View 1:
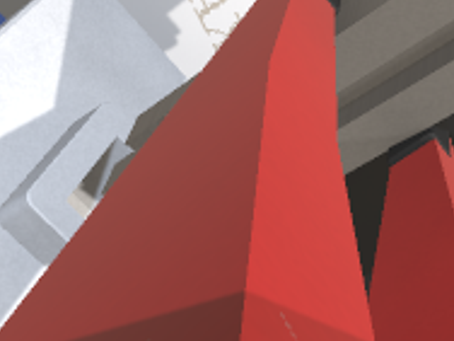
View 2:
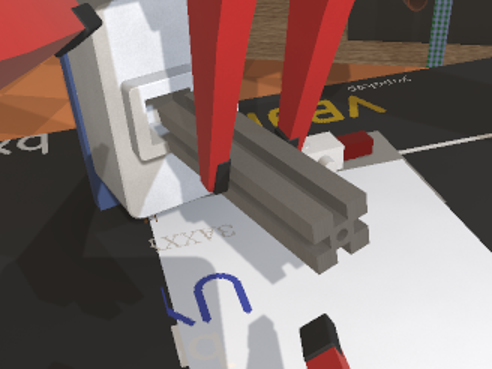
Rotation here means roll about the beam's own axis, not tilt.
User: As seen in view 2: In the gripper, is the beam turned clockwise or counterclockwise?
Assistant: Counterclockwise
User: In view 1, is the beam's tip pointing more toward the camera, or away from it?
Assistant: Away
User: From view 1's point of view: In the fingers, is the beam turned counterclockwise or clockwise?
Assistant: Counterclockwise
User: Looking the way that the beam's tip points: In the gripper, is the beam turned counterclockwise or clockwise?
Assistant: Counterclockwise
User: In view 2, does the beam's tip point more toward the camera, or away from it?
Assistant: Away
